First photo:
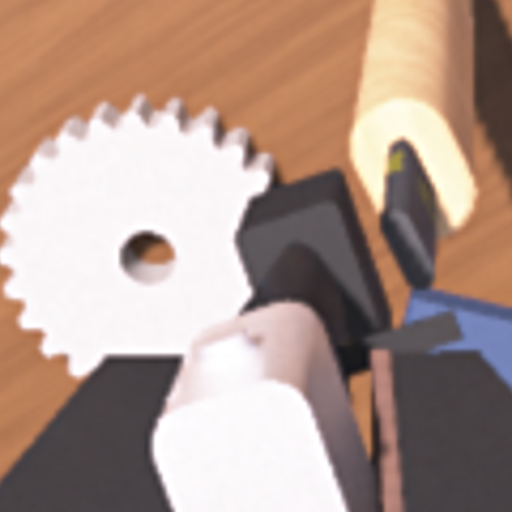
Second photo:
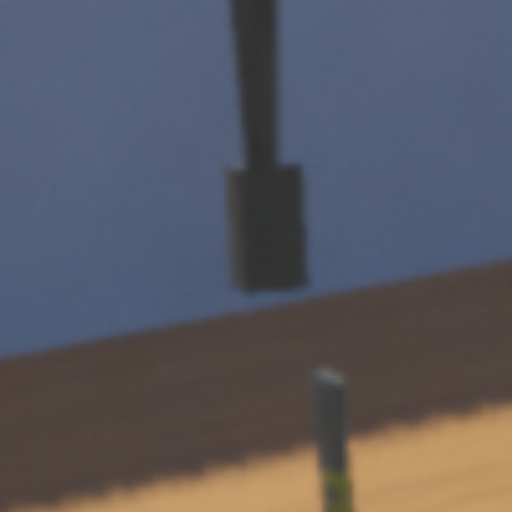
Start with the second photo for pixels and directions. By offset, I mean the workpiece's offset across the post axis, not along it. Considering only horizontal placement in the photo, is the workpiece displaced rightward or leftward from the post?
It's displaced leftward.
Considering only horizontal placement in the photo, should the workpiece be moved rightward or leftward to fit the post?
It should be moved rightward.
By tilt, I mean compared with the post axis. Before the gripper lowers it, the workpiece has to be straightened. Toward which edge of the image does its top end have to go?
Left
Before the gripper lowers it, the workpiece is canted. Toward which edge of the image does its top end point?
Right
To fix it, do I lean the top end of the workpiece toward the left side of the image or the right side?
Left side
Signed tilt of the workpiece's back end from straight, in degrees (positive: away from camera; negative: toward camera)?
+7°
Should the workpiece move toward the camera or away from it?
toward
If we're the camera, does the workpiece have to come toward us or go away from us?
toward us
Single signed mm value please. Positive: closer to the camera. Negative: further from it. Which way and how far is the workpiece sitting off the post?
-4.1
